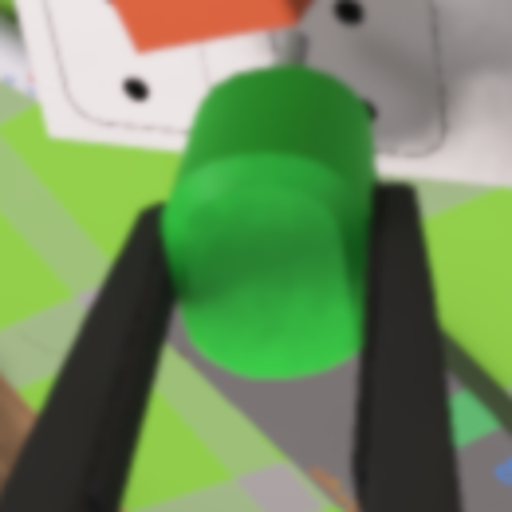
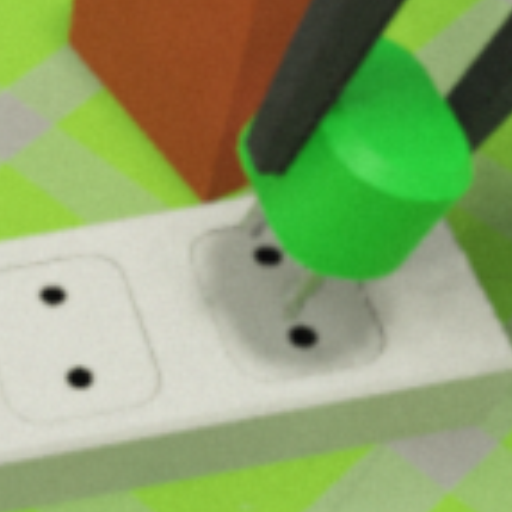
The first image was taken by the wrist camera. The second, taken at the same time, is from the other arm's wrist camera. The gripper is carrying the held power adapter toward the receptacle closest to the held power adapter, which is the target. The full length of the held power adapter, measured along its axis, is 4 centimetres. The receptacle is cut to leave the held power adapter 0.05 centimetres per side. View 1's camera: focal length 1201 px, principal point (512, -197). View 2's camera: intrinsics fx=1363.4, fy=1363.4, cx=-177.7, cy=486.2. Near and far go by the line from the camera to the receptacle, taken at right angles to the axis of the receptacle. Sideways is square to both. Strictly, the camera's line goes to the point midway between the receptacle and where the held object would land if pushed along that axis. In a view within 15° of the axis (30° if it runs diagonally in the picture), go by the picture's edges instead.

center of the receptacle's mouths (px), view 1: (355, 62)
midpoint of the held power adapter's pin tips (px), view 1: (302, 91)
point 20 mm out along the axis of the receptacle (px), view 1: (308, 141)
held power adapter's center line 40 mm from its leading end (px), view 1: (269, 284)
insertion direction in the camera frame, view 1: [0.23, -0.38, 0.90]
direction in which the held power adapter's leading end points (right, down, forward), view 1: [-0.06, -0.38, 0.92]
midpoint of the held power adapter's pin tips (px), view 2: (265, 270)
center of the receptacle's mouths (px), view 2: (284, 295)
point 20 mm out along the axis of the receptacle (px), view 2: (311, 223)
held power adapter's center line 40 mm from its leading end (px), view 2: (391, 101)
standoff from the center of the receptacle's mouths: 8.7 mm
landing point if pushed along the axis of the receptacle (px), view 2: (255, 300)
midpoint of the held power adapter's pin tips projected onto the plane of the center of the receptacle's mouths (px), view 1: (323, 59)
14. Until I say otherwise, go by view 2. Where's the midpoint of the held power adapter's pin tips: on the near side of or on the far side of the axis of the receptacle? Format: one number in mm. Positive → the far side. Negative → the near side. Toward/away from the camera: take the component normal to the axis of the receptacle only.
-3.0
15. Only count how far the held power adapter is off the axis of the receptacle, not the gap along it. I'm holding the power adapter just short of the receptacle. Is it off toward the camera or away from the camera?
It's off toward the camera.
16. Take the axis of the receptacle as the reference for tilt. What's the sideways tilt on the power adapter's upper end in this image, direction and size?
Right, 14°
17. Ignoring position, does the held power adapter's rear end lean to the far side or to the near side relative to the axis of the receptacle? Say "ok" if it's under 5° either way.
far side
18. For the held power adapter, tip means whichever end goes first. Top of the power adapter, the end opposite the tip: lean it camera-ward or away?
Camera-ward
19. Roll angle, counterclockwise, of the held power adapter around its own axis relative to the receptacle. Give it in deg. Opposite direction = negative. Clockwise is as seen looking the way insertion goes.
0
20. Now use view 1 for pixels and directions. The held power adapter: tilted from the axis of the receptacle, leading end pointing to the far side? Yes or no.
yes
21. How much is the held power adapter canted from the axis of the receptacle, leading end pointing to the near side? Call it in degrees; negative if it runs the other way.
-9
